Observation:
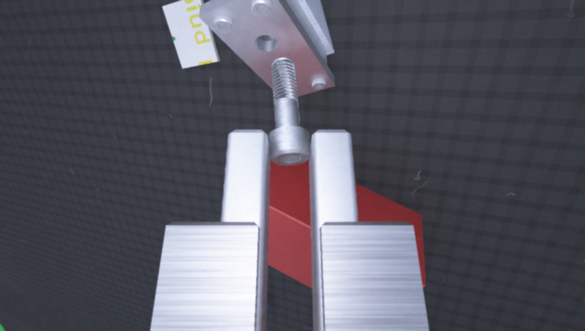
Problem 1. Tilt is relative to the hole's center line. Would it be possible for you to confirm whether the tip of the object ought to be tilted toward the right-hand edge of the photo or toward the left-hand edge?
It ought to be tilted toward the right-hand edge.
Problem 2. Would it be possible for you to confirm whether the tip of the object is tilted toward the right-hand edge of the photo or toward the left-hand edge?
It is tilted toward the left-hand edge.
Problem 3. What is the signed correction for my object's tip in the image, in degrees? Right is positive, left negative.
4°
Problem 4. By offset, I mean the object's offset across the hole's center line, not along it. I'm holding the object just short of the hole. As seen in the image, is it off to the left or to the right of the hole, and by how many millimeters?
To the right, 6.0 mm
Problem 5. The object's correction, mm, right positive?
-6.0 mm
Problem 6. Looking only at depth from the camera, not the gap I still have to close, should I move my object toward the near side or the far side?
Toward the far side.
